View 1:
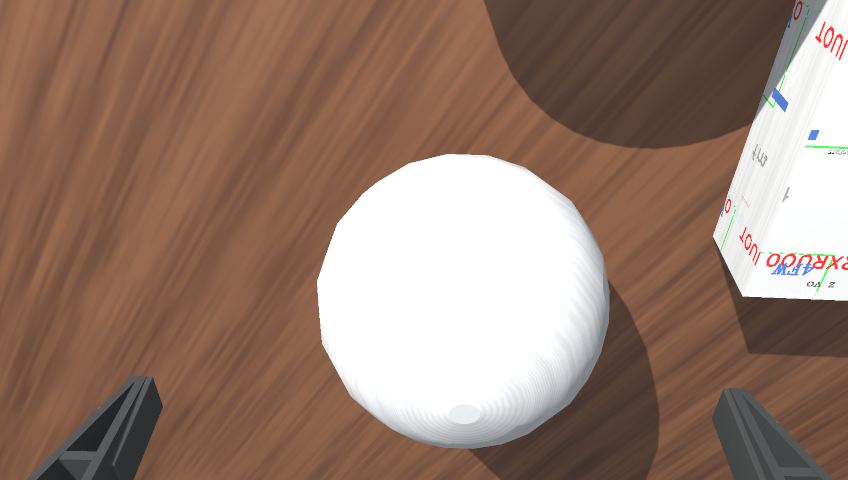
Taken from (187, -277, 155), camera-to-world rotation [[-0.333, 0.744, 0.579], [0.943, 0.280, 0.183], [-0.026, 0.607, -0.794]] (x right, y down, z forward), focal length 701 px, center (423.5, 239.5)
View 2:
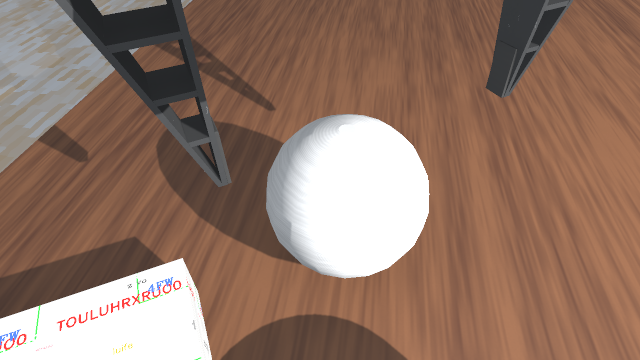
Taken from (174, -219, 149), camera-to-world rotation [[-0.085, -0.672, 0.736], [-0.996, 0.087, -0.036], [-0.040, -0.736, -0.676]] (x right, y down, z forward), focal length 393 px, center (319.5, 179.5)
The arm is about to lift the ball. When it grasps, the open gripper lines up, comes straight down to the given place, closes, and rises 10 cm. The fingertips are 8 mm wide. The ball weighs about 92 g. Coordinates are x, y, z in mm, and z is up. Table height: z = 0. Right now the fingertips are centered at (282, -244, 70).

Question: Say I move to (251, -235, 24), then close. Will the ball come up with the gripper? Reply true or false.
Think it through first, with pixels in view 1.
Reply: Open fingertips: (287, 140) and (771, 147)
Their height above the table: 24 mm
Way in: clear.
The fingers overlap it by 17 mm from their tips.
They only catch its edge, so the first finger pushes it aside.
Answer: false

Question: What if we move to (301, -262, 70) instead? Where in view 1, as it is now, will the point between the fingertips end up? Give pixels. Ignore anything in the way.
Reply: (314, 434)
